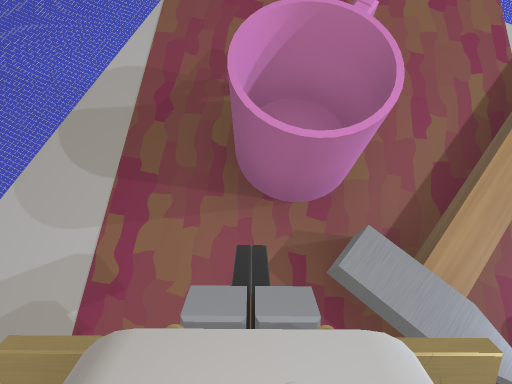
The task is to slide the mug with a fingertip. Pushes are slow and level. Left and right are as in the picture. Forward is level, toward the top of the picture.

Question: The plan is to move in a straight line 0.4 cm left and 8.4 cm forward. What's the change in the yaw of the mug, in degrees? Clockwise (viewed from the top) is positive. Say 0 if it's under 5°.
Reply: 26

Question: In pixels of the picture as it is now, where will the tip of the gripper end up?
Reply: [244, 98]

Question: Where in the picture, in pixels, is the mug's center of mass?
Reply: [305, 111]

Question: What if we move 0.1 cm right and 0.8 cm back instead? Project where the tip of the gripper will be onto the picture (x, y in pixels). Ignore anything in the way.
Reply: [254, 289]

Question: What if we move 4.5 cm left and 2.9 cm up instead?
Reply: [115, 256]

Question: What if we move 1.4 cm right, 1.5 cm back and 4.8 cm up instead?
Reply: [305, 303]

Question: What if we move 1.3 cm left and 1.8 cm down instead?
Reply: [221, 274]
